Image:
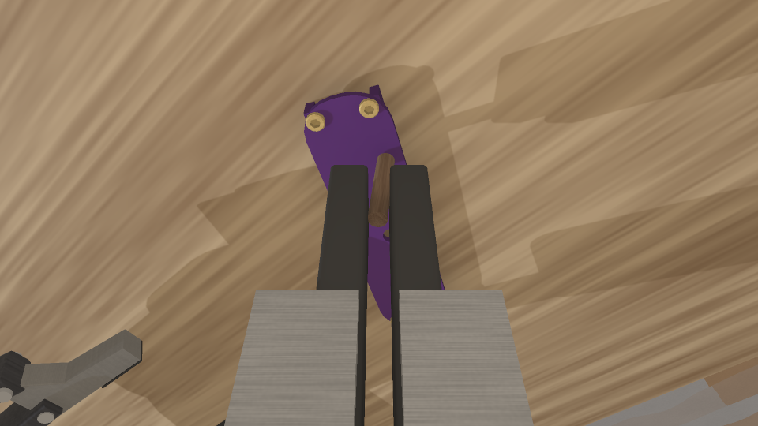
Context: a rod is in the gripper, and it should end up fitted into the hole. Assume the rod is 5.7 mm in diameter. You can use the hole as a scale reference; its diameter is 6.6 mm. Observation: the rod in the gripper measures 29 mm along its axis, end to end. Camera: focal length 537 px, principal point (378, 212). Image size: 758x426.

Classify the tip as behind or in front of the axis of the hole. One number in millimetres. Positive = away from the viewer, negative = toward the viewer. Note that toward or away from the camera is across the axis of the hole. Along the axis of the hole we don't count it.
-33.5

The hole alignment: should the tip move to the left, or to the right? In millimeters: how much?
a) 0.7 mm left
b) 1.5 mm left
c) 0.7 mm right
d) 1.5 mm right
d

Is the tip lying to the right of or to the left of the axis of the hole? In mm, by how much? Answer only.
left, 1.5 mm

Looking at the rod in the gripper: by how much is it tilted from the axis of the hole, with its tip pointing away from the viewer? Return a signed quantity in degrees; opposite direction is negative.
0

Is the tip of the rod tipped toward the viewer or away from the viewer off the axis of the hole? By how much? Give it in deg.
0°

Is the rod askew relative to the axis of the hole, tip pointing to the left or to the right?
right

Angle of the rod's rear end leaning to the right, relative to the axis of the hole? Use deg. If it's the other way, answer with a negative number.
-5

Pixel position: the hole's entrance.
(392, 235)

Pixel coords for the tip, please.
(385, 160)

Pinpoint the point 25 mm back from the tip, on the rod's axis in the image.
(378, 210)

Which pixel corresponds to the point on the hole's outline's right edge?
(401, 235)

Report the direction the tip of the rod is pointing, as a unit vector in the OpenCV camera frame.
[0.09, -0.64, 0.76]

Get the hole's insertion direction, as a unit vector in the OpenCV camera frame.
[0.00, -0.64, 0.77]

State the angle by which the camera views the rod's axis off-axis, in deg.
35°

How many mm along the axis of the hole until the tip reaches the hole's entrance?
1.4 mm

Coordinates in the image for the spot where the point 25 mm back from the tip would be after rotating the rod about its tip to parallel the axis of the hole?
(386, 210)

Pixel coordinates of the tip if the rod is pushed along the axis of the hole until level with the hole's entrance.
(385, 158)
